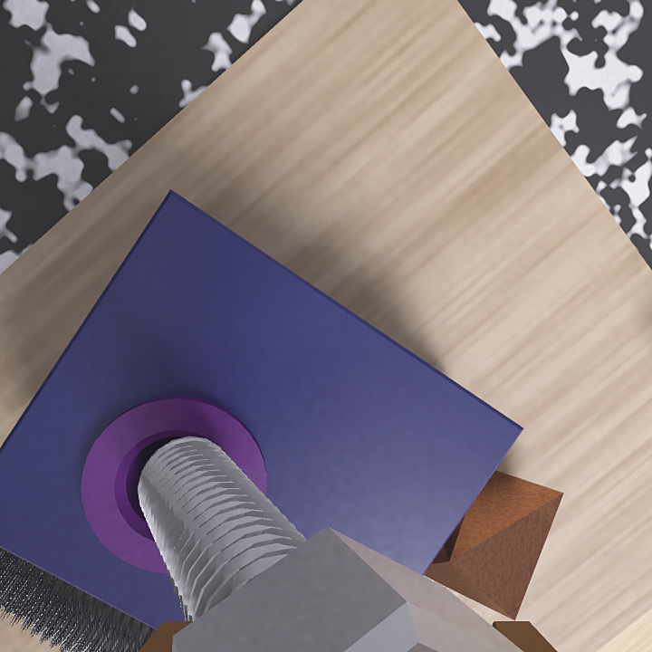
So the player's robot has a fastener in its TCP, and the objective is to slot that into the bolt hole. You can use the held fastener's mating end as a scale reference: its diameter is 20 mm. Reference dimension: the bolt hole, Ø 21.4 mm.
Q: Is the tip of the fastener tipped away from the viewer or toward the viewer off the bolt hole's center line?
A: Away
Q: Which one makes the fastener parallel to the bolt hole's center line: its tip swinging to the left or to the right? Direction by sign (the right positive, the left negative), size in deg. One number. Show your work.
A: Tip at [186, 482]
50 mm back along its center line: [262, 603]
If it were straight, that would be at [149, 627]
The difference has a component of 104.6 px to the right
At about 7.67 px/mm, that's 104.6 / 7.67 = 13.6 mm
Its back end leans asin(13.6 / 50) = 16° that way, so its tip points to the left
Final answer: 16
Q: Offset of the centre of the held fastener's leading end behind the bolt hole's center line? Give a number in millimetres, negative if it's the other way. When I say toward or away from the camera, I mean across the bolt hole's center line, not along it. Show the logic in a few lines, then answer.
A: Tip at [186, 482], bolt hole at [175, 487]
Gap along the axis ≈ 4.1 mm
Pushed straight in, it lands at [188, 475]
Its miss has a component of 15.1 px toward the viewer
Scale that way ≈ 4.54 px/mm
Offset = 15.1 / 4.54 = 3.3 mm
Final answer: -3.3
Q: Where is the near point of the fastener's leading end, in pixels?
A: [196, 439]
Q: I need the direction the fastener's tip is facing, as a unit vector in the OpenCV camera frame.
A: [-0.41, -0.09, 0.91]
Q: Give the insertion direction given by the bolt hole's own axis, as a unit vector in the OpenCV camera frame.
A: [-0.13, -0.12, 0.98]
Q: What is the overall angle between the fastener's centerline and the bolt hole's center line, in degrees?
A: 17°
